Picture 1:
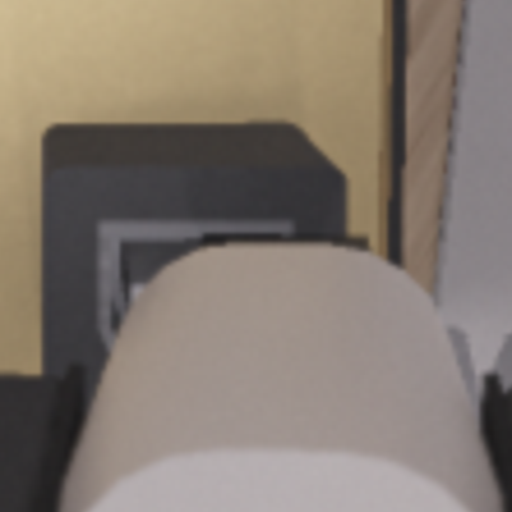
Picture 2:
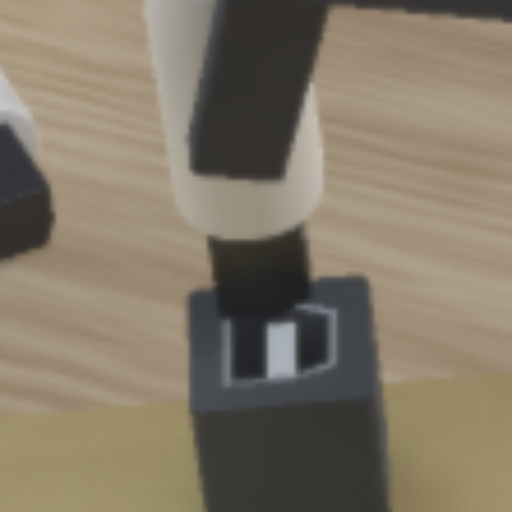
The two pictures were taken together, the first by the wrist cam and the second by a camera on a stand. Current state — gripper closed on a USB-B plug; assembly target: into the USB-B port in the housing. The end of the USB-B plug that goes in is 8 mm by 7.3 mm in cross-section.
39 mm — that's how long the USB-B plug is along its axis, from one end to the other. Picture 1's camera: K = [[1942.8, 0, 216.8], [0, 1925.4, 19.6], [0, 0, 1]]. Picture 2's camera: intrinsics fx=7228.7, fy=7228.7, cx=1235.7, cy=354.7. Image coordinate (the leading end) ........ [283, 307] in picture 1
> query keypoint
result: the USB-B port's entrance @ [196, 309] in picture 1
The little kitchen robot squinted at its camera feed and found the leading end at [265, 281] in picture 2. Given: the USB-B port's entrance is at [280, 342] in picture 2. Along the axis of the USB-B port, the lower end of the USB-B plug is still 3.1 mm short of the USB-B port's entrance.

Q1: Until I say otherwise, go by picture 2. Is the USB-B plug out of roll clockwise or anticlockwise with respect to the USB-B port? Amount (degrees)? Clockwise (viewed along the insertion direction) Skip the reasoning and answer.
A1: 0°

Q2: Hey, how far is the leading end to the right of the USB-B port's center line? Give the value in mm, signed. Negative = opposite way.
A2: -0.5

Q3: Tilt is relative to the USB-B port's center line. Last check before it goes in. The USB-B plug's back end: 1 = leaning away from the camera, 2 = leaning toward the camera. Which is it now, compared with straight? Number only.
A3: 2

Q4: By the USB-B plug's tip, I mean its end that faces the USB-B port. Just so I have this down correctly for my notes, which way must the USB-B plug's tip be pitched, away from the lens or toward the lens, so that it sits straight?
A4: Toward

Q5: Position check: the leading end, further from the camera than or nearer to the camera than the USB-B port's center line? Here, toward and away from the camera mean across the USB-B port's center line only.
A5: further
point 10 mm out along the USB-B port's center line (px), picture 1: [215, 362]
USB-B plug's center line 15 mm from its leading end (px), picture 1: [282, 394]
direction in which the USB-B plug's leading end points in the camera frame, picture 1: [0.04, -0.09, 1.00]
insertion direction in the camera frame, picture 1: [-0.10, -0.09, 0.99]
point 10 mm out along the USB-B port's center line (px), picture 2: [267, 245]
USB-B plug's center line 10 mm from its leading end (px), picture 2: [252, 195]
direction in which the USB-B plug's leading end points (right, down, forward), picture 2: [0.00, 0.67, 0.75]
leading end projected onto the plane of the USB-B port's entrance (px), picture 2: [269, 311]
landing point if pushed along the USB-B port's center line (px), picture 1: [275, 292]

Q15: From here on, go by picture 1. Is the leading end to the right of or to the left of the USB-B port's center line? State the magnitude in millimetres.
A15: 4.0 mm right

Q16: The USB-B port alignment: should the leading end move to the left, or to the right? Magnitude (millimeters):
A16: 4.0 mm left

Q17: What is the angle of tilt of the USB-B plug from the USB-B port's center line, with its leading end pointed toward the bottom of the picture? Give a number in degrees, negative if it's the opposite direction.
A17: 0
